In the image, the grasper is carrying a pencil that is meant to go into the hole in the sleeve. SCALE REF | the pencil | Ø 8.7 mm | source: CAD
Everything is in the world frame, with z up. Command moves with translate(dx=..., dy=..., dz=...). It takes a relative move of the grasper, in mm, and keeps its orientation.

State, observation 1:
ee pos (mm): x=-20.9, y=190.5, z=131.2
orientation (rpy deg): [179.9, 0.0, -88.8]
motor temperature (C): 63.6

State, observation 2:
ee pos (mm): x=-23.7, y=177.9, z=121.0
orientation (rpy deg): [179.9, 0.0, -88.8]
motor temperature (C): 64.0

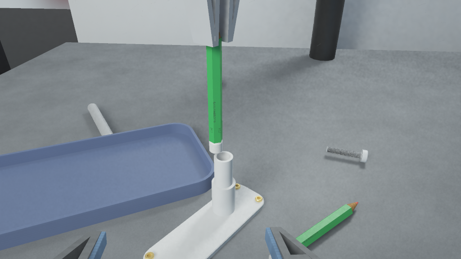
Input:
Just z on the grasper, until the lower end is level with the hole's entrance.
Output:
translate(dx=0.0, dy=0.0, dz=-2.1)

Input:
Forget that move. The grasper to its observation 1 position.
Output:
translate(dx=2.8, dy=12.6, dz=10.2)
